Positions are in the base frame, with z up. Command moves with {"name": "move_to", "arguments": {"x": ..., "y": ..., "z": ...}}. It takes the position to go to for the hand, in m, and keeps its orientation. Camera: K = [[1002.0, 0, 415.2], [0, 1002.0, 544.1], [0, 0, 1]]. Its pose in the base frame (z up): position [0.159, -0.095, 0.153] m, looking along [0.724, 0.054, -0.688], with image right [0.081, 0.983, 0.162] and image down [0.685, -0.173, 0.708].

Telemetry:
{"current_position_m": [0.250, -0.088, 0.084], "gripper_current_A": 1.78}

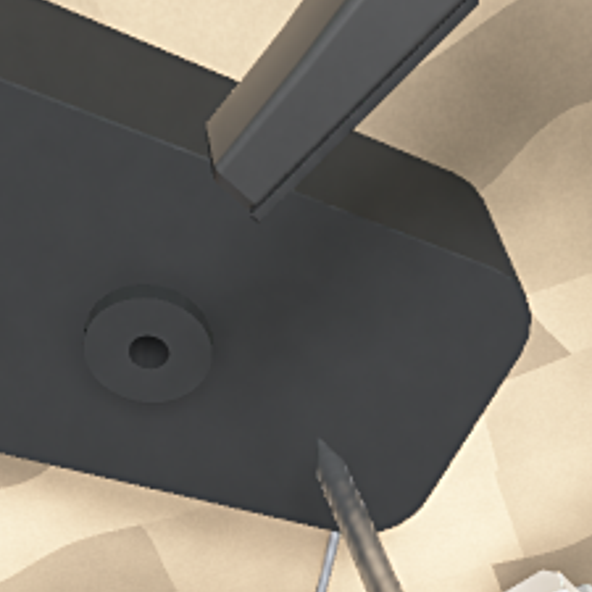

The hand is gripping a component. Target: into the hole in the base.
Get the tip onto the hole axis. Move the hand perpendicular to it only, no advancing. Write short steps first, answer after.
Now at [0.250, -0.088, 0.084]
Move by [-0.012, -0.021, 0.000]
x: 0.250 - 0.012 = 0.238
y: -0.088 - 0.021 = -0.109
z: 0.084 + 0.000 = 0.084
So: {"name": "move_to", "arguments": {"x": 0.238, "y": -0.109, "z": 0.084}}
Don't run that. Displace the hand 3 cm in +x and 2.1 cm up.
{"name": "move_to", "arguments": {"x": 0.280, "y": -0.088, "z": 0.105}}
